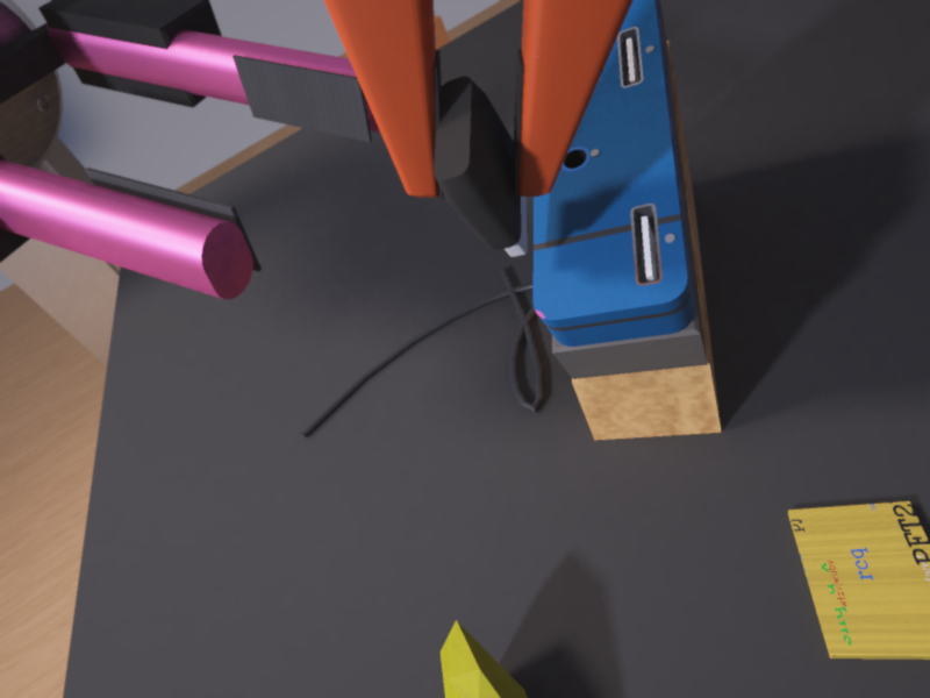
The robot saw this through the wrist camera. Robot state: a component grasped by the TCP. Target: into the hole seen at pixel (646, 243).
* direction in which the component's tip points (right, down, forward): [0.43, 0.30, 0.85]
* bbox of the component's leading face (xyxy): [510, 180, 527, 257]
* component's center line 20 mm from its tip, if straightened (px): [483, 161]
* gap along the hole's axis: 8.7 mm

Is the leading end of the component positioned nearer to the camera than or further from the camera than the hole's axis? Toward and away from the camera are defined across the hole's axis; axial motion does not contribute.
further

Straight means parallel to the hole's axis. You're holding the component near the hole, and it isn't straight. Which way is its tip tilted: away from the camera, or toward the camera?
away
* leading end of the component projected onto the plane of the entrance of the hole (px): [531, 239]
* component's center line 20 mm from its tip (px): [482, 168]
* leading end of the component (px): [518, 218]
